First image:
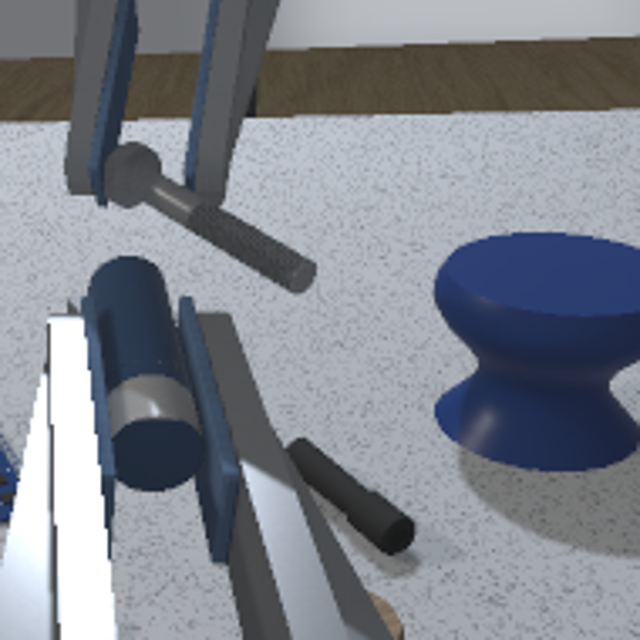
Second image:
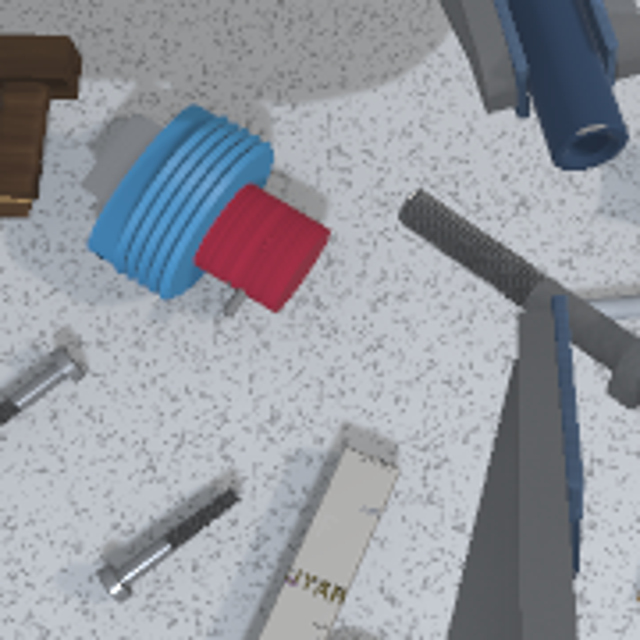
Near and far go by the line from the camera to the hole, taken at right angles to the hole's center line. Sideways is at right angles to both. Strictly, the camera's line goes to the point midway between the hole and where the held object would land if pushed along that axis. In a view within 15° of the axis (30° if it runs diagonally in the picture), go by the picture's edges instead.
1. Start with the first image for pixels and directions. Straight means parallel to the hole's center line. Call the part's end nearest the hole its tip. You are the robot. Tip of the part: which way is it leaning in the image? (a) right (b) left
a
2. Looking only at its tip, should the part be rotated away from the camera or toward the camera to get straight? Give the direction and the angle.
Toward the camera, 18°
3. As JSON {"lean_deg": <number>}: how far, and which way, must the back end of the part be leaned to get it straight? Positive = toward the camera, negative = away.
{"lean_deg": -18}
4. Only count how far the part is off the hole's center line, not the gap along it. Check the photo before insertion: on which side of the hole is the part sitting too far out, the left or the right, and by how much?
The right, 25.9 mm
